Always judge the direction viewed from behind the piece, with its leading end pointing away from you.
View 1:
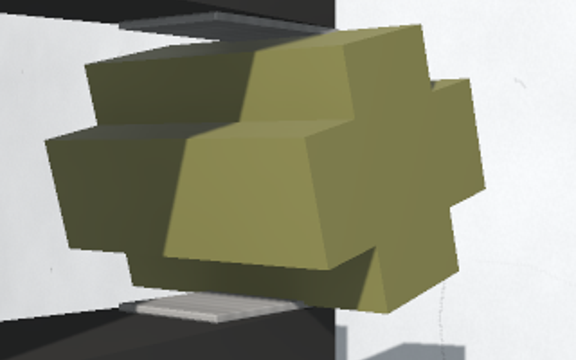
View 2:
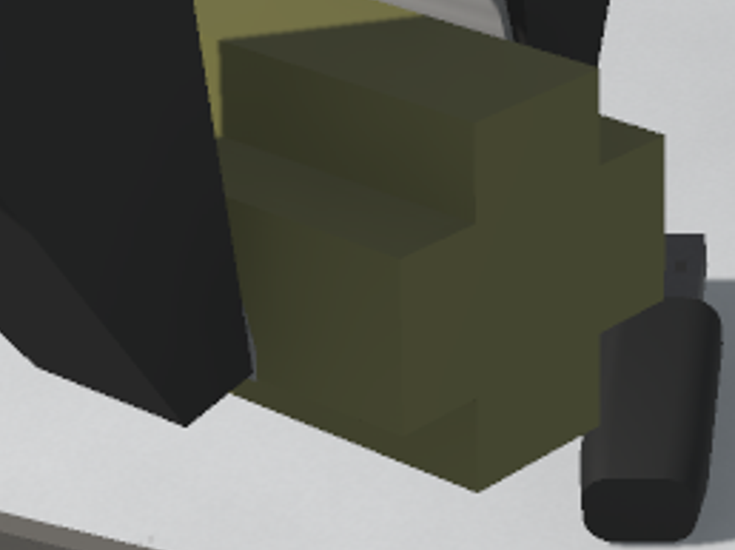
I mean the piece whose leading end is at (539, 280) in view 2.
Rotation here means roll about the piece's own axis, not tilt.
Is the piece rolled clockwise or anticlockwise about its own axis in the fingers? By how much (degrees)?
15° anticlockwise
